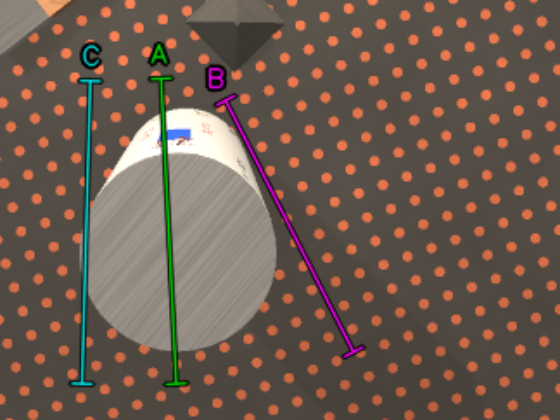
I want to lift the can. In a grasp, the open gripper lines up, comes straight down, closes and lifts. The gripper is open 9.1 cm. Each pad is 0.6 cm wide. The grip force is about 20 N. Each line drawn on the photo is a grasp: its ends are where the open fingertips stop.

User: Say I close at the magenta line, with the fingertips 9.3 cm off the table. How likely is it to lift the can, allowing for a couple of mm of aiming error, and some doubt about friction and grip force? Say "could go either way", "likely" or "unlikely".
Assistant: unlikely
